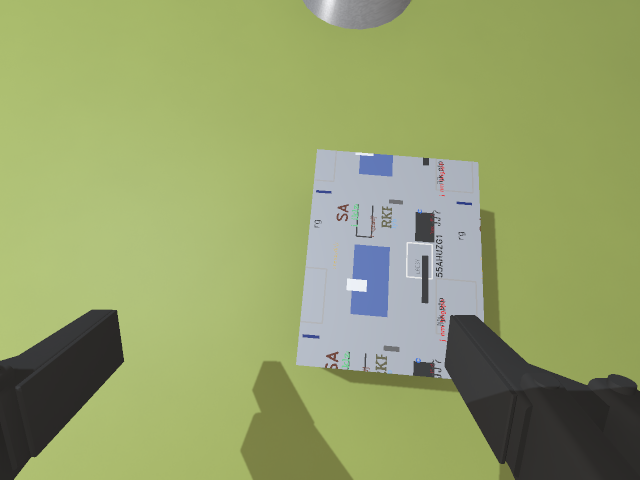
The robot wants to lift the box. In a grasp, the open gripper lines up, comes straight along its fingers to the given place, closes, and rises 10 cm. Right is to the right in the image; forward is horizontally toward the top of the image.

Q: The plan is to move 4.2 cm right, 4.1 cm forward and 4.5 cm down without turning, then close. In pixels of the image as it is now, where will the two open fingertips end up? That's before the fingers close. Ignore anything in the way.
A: [279, 242] and [493, 246]

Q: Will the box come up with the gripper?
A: Yes

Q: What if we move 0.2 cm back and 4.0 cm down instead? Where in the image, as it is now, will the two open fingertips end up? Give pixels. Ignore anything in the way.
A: [172, 342] and [412, 345]

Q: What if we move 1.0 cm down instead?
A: [137, 336] and [436, 340]

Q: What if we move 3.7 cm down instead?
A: [170, 336] and [414, 339]

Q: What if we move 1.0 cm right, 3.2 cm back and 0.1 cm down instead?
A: [141, 456] and [492, 462]

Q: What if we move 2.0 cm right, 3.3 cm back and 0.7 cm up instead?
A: [164, 471] and [547, 477]
